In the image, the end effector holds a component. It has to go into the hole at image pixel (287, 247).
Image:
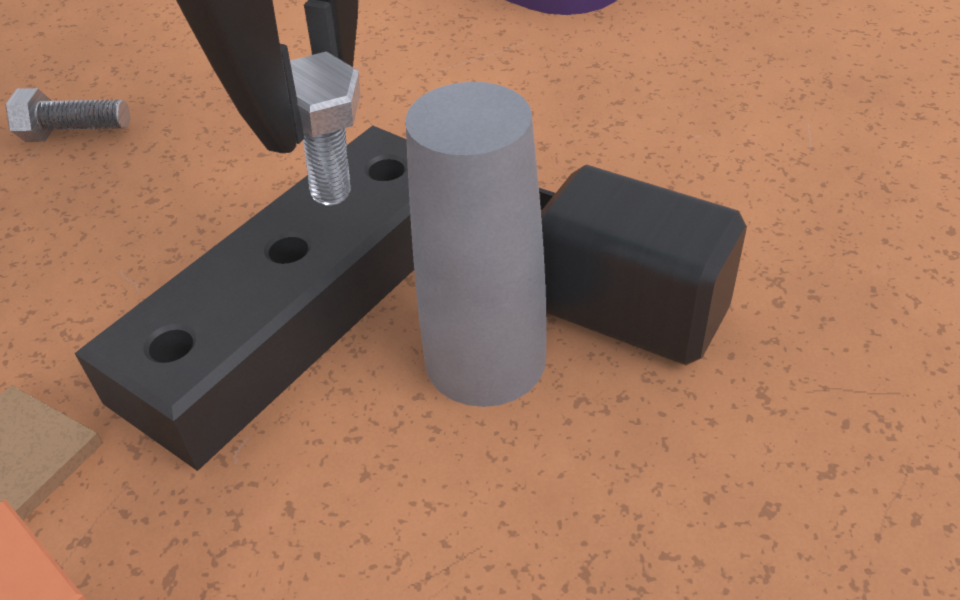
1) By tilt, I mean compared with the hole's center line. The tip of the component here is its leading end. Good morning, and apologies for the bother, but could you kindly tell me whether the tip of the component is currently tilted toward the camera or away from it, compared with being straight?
Away
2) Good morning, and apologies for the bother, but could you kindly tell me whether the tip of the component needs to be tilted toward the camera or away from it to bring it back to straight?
Toward
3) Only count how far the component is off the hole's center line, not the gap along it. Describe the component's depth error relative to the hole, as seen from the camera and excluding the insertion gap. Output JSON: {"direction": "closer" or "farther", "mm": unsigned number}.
{"direction": "closer", "mm": 5.5}
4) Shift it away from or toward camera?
Away
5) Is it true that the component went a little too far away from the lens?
No
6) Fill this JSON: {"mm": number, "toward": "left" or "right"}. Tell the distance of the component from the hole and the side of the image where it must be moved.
{"mm": 13.7, "toward": "left"}
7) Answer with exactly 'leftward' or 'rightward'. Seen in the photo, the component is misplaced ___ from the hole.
rightward
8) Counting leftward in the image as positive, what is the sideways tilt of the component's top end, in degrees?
-3°
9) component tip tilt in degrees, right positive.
-3
